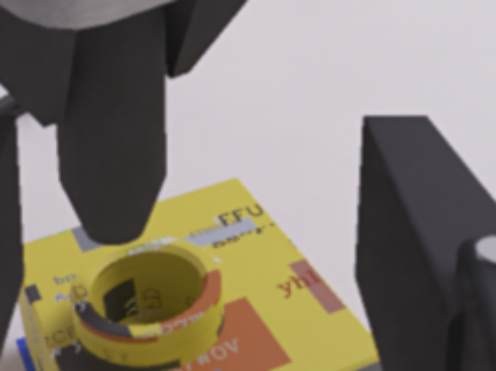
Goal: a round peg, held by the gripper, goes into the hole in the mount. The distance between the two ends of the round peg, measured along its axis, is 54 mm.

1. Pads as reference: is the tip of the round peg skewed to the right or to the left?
left
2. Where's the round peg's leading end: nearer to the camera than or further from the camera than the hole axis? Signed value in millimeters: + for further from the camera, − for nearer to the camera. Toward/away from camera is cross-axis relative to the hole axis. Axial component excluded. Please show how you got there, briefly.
Tip at [115, 228], hole at [145, 282]
Gap along the axis ≈ 15.9 mm
Pushed straight in, it lands at [124, 290]
Its miss has a component of 4.4 px nearer to the camera
Scale that way ≈ 3.07 px/mm
Offset = 4.4 / 3.07 = 1.4 mm
Answer: -1.4
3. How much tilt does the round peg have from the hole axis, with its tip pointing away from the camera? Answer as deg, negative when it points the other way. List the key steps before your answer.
Tip at [115, 228]
30 mm back along its center line: [110, 97]
If it were straight, that would be at [96, 101]
The difference has a component of 2.5 px further from the camera
At about 2.5 px/mm, that's 2.5 / 2.5 = 1.0 mm
Its rear end leans asin(1.0 / 30) = 2° that way, so its tip points nearer to the camera
Answer: -2
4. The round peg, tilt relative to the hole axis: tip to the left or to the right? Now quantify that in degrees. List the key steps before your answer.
Tip at [115, 228]
30 mm back along its center line: [110, 97]
If it were straight, that would be at [96, 101]
The difference has a component of 13.7 px to the right
At about 5.22 px/mm, that's 13.7 / 5.22 = 2.6 mm
Its rear end leans asin(2.6 / 30) = 5° that way, so its tip points to the left
Answer: left, 5°
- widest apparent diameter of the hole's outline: 113 px
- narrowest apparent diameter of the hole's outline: 73 px
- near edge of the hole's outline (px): [151, 320]
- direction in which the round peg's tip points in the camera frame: [0.00, 0.92, 0.38]
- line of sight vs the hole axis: 51°
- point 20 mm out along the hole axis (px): [135, 204]
